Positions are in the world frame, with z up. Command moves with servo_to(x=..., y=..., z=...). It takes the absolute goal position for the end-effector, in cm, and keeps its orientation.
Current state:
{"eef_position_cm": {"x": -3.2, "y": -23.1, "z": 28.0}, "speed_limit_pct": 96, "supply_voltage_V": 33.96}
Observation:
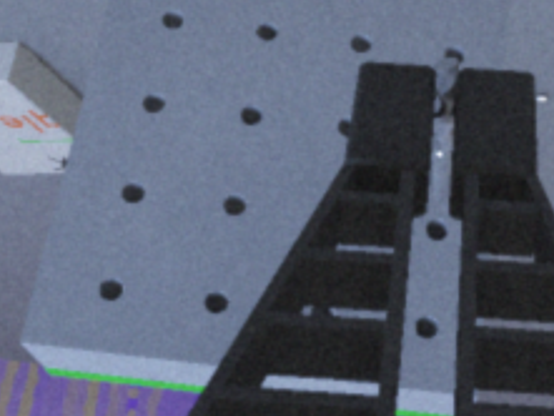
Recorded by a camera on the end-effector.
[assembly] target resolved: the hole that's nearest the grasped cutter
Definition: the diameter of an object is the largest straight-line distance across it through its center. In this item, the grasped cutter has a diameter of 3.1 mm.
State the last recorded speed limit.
96%
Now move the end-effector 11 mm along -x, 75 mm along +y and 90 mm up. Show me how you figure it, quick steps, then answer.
Now at {"x": -3.2, "y": -23.1, "z": 28.0}
Move by {"x": -1.1, "y": 7.5, "z": 9.0}
x: -3.2 - 1.1 = -4.3
y: -23.1 + 7.5 = -15.6
z: 28.0 + 9.0 = 37.0
So: servo_to(x=-4.3, y=-15.6, z=37.0)
